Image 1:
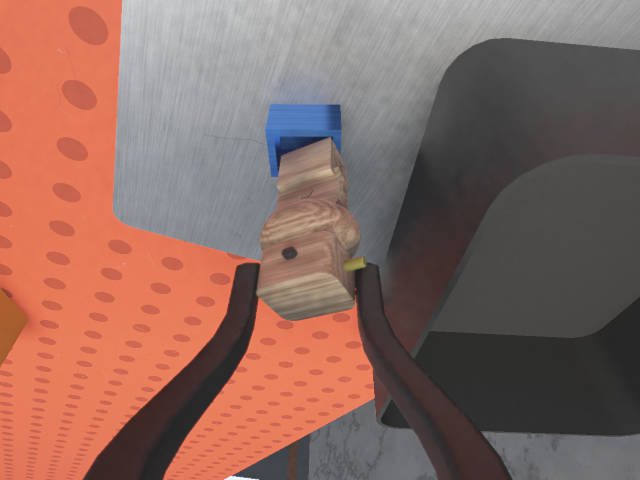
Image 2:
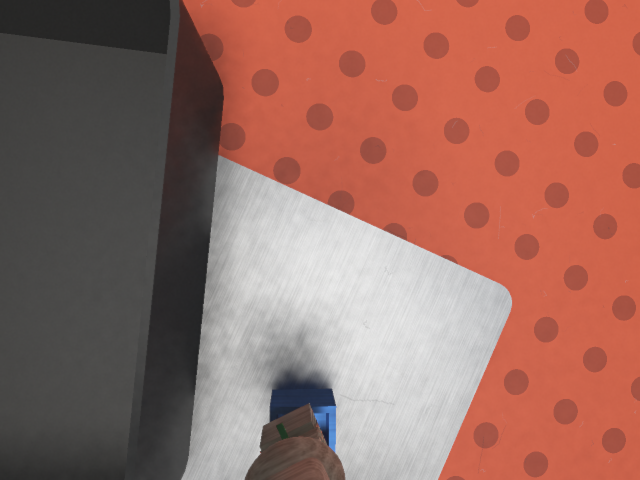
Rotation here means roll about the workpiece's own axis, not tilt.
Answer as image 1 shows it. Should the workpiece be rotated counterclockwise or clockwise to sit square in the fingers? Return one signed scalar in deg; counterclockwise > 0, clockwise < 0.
-25

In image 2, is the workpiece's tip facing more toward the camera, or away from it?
away
